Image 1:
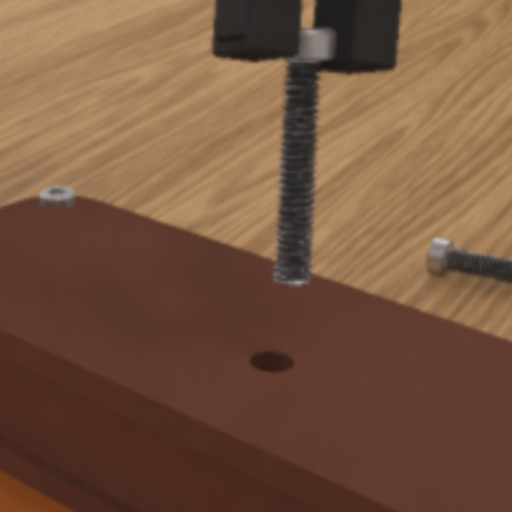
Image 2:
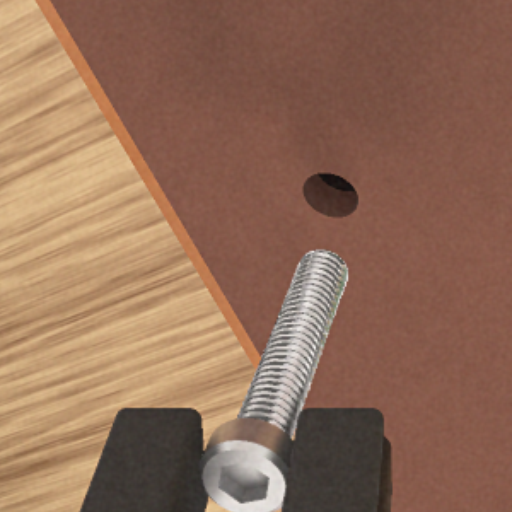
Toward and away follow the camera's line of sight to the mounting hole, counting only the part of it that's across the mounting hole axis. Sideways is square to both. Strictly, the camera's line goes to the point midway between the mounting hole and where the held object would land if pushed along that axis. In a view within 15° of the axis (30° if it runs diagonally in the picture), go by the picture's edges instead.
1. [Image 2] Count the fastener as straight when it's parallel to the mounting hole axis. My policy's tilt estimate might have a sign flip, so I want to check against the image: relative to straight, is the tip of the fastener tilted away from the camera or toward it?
The tip is tilted away from the camera.
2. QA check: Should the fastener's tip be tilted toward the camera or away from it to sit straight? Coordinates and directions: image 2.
The tip should be tilted 12° toward the camera.
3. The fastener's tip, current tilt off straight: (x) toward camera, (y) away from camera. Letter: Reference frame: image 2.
y
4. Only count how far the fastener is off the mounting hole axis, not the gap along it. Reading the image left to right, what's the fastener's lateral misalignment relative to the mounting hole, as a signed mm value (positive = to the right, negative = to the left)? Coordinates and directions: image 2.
+2.3 mm
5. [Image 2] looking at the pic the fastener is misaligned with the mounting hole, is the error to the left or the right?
to the right
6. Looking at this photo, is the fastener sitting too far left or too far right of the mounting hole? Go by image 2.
It's sitting too far right.
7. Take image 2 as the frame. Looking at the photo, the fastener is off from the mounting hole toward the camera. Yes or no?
Yes
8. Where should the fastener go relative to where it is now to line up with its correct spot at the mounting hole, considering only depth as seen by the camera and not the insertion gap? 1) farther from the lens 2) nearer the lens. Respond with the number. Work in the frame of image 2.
1
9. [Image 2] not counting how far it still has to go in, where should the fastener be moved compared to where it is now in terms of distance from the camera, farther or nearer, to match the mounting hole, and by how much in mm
farther, 1.2 mm
